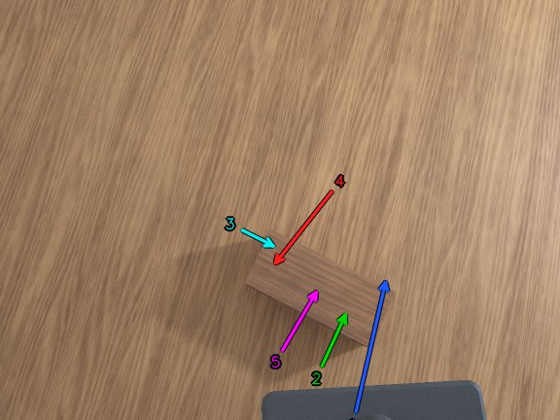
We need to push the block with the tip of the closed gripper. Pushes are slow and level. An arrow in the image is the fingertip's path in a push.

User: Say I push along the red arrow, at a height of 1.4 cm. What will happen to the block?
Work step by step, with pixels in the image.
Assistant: The push goes from (331, 191) to (275, 263).
In the image, it goes mostly down.
The center of mass is at (317, 288).
The push's line passes left of the center of mass.
Pushing down, left of the center of mass, turns it counterclockwise.
Answer: It slides, and turns counterclockwise by about 25° (seen from above).
